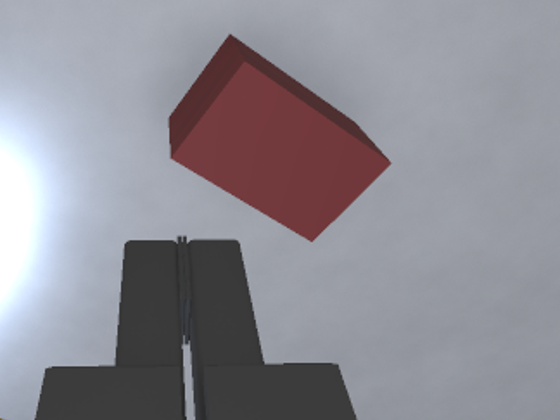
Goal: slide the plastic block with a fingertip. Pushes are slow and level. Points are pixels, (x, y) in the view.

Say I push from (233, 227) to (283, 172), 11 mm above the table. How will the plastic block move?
It slides, and turns counterclockwise by about 25° (seen from above).
